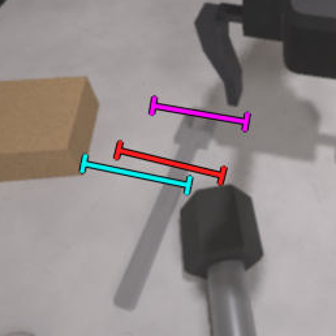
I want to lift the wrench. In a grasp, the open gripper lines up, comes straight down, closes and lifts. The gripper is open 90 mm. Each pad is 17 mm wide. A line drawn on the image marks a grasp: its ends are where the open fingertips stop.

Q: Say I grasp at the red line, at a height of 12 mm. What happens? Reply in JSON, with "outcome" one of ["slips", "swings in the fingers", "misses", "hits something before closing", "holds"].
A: {"outcome": "misses"}
